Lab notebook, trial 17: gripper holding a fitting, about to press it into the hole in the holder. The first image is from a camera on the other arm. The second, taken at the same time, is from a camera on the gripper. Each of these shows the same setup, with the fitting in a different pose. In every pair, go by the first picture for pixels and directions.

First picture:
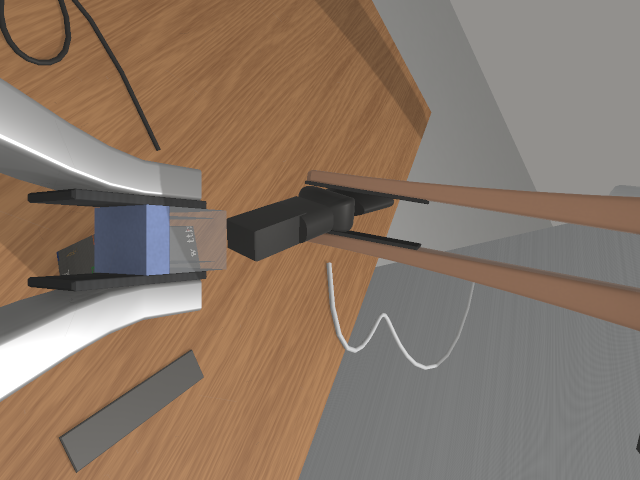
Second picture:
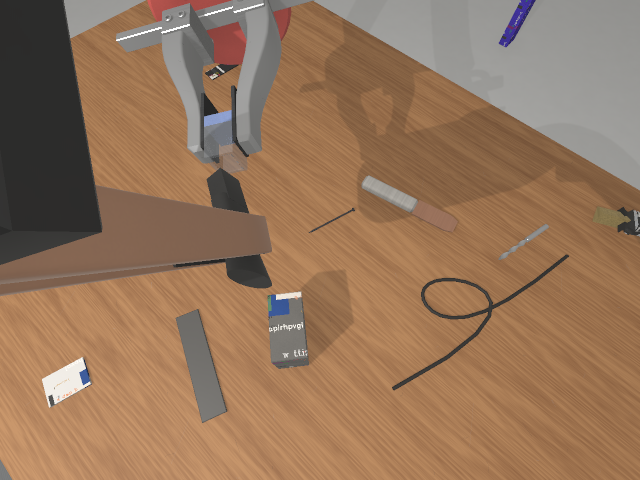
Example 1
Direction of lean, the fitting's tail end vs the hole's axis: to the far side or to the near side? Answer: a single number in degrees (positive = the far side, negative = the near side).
-12
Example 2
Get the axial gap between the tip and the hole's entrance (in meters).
0.0106 m

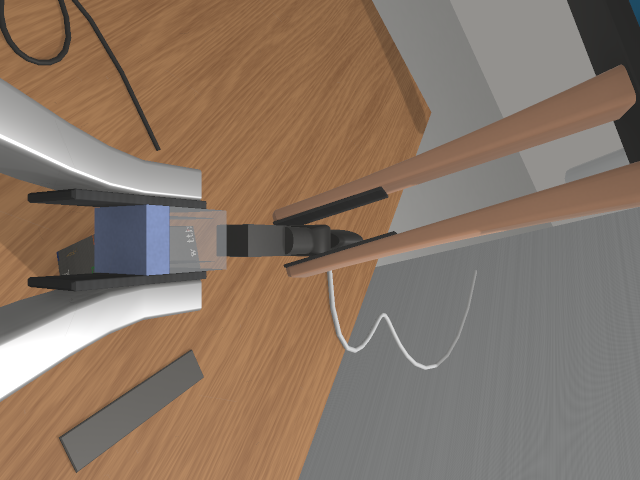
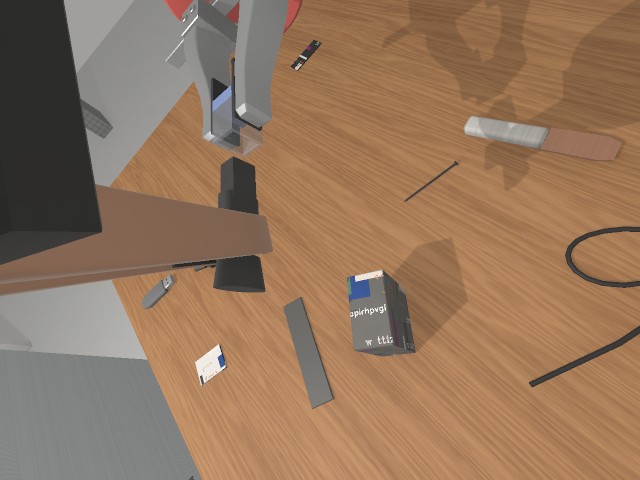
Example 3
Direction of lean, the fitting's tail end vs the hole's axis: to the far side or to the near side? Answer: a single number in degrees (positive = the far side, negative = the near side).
0
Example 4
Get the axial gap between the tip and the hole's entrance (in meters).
0.0114 m

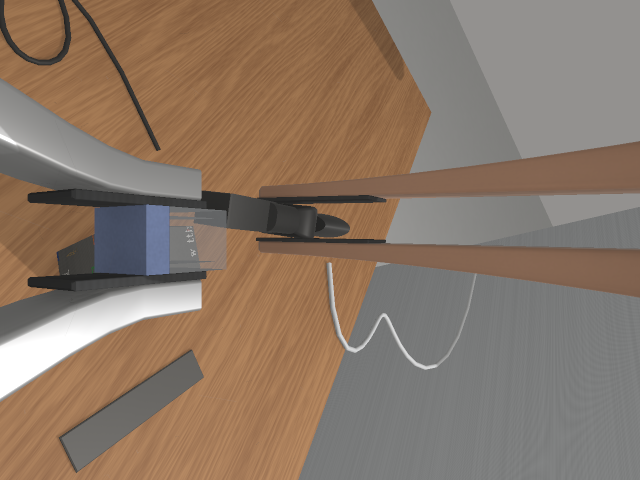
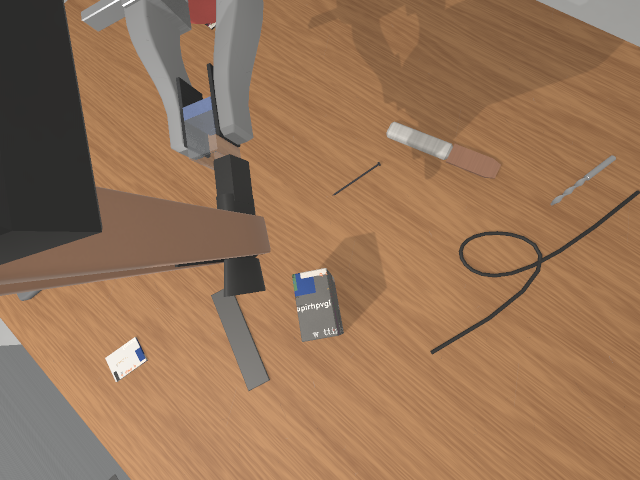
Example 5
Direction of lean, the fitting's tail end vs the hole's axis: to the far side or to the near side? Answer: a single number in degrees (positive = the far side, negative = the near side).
1
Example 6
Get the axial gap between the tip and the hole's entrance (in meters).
0.0028 m

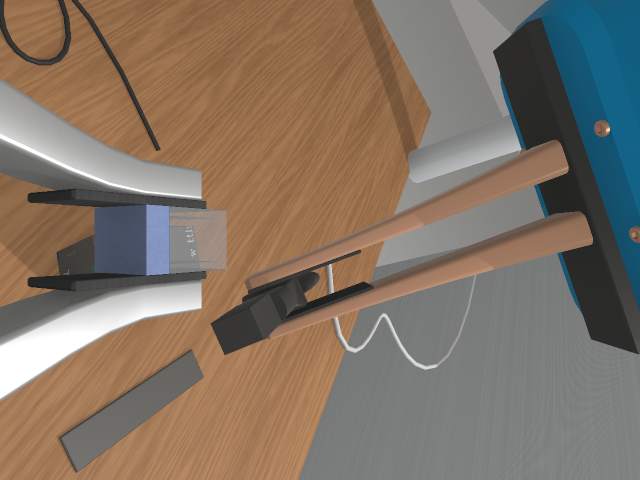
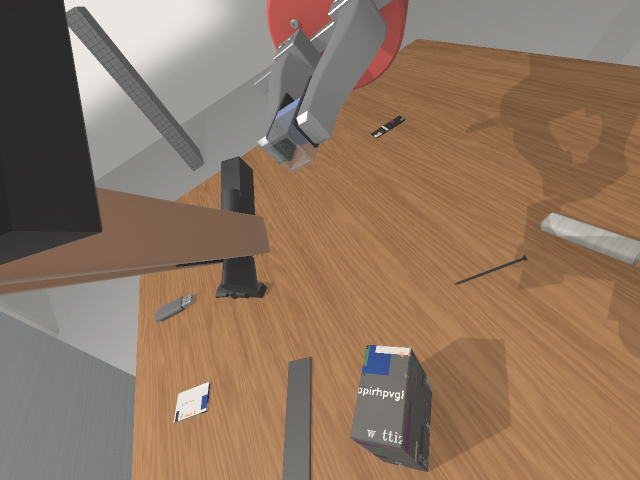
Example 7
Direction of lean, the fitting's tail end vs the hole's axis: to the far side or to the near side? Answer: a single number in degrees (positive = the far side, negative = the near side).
20
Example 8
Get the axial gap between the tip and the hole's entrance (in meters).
0.0036 m
